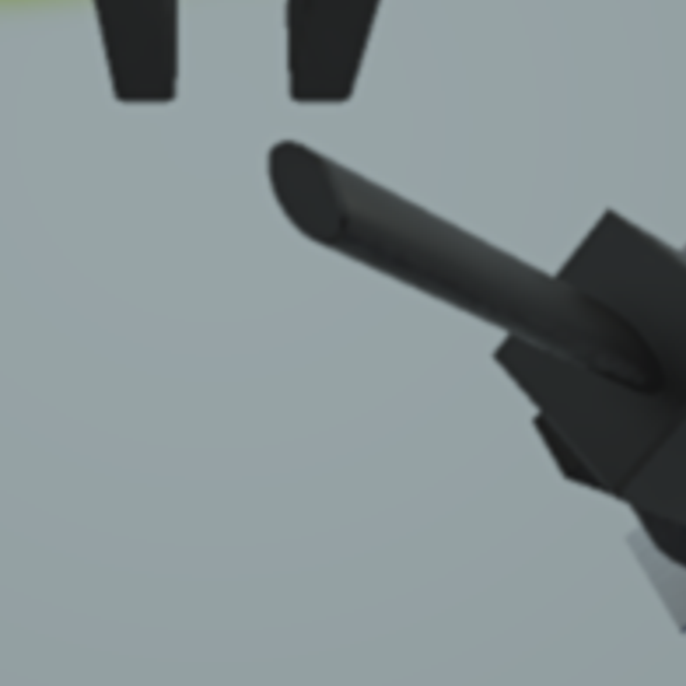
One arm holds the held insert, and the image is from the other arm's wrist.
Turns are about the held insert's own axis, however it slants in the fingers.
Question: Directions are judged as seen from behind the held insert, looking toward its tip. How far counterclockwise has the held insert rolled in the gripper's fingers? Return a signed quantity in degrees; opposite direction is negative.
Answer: -10.5
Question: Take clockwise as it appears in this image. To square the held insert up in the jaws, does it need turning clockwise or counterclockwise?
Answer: clockwise
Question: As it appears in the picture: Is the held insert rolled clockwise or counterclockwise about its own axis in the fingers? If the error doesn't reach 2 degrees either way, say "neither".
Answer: counterclockwise
